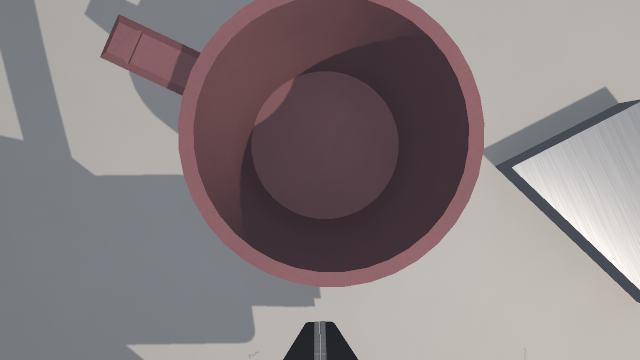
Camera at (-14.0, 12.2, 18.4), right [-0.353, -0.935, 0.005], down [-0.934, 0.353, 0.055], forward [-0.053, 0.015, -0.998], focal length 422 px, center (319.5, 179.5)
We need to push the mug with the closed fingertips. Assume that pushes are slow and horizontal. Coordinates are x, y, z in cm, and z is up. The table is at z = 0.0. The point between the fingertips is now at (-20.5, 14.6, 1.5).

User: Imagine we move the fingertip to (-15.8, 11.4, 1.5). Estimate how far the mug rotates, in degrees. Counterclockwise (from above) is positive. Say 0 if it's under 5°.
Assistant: 12

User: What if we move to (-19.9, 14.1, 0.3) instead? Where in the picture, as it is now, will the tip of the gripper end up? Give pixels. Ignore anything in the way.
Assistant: (323, 298)
